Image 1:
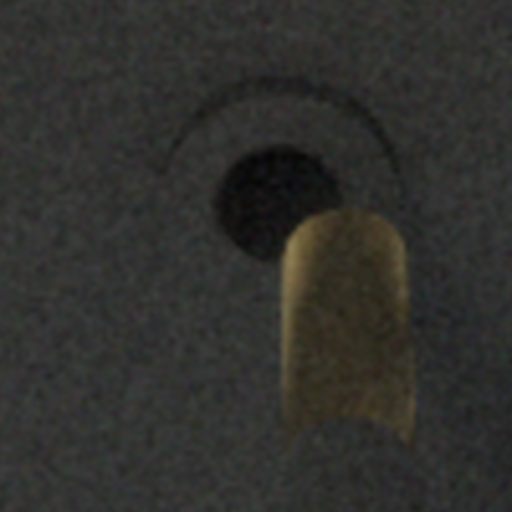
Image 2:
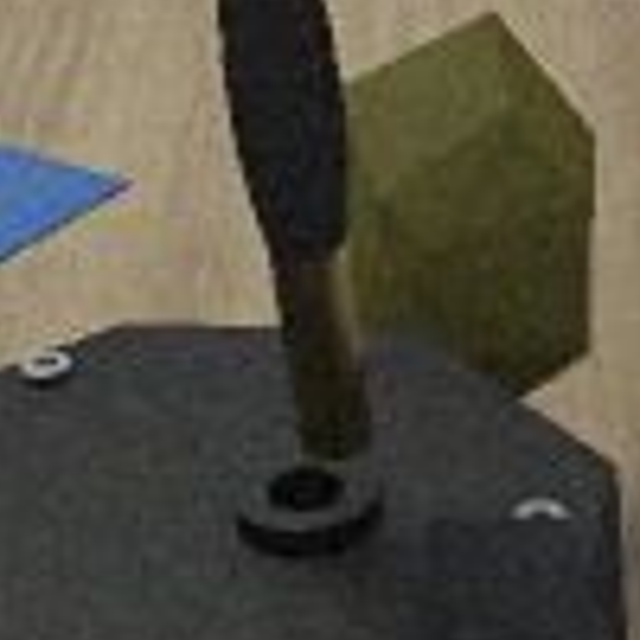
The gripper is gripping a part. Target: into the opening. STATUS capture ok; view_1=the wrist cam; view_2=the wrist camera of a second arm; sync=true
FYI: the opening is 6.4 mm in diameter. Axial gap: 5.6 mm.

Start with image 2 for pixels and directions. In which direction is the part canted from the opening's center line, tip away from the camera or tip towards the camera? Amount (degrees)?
Away, 9°
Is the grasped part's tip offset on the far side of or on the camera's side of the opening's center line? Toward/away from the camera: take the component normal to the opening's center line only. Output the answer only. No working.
Camera's side
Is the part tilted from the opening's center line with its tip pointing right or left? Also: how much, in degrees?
Right, 2°
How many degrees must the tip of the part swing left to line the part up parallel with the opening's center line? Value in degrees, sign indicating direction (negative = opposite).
2
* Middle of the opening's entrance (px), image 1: (280, 208)
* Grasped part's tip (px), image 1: (345, 259)
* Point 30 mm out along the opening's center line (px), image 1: (270, 428)
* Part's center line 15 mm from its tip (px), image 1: (348, 413)
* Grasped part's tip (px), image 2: (336, 437)
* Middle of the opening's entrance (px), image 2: (305, 488)
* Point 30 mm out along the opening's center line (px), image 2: (265, 165)
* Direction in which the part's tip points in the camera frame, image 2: [0.15, 0.80, 0.59]
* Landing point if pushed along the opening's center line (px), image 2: (343, 494)
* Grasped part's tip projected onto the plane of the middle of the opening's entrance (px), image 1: (346, 222)
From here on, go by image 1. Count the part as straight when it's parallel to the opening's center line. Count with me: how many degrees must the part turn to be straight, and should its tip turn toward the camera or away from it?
9 degrees, away from the camera.
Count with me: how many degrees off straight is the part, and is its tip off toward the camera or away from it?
9 degrees, toward the camera.
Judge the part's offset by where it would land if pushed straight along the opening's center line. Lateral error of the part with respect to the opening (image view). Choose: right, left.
Right
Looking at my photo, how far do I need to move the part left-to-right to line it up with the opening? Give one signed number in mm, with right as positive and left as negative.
-3 mm
